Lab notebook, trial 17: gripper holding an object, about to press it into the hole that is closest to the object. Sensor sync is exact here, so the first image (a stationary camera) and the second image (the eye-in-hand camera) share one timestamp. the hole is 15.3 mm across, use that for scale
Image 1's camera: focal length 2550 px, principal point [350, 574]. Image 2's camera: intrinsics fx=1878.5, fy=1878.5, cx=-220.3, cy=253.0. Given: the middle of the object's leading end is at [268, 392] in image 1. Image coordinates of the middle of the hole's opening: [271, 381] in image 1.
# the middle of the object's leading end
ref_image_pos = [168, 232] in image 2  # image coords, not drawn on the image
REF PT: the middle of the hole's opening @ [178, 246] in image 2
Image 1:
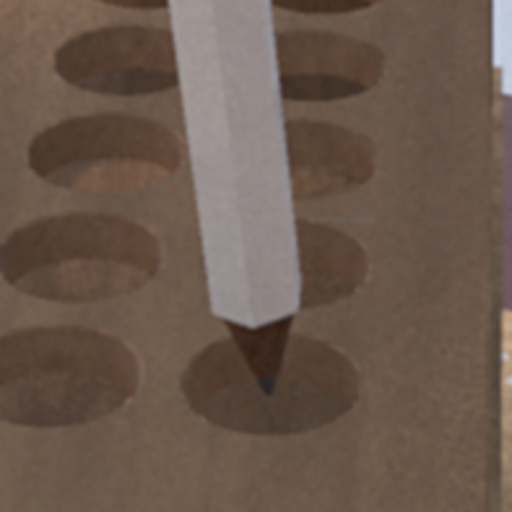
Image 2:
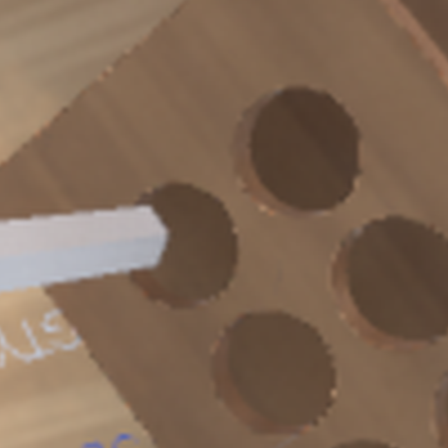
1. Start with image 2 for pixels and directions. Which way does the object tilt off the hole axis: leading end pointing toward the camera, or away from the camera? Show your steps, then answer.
If it were straight, the object would be seen about 25° from end-on
It's seen about 22° from end-on
Its tail end leans 25 - 22 = 3° toward the camera, so its leading end points away from the camera
So: away
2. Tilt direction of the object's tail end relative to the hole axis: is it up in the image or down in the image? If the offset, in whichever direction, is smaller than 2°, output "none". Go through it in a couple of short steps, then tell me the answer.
Leading end at [168, 232]
30 mm back along its center line: [64, 247]
If it were straight, that would be at [56, 272]
The difference has a component of 21.1 px up in the image
At about 9.16 px/mm, that's 21.1 / 9.16 = 2.3 mm
Its tail end leans asin(2.3 / 30) = 4° that way, so its leading end points down in the image
So: up
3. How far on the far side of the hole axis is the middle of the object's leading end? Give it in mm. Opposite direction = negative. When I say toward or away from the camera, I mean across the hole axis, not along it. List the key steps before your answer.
Image 2: leading end at [168, 232], hole at [178, 246]
Image 1: leading end at [268, 392], hole at [271, 381]
Let g be the gap along the axis, d the offset away from image 2's camera, and s the offset downward in image 2
s ≈ -1.9 mm
In image 2 it looks 0.5 mm out along the axis: 0.42 g + 0.91 d + 0.01 s = 0.5
In image 1 it looks -1.0 mm out along the axis: 0.82 g - 0.21 d + 0.53 s = -1.0
Solving: g = 0.1 mm, d = 0.5 mm
So: 0.5
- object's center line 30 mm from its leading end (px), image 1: [230, 88]
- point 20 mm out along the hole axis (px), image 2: [106, 272]
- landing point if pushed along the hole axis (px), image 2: [169, 232]
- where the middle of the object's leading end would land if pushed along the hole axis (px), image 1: [268, 394]
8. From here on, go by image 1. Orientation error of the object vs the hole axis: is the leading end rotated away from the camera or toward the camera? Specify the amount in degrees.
away, 3°
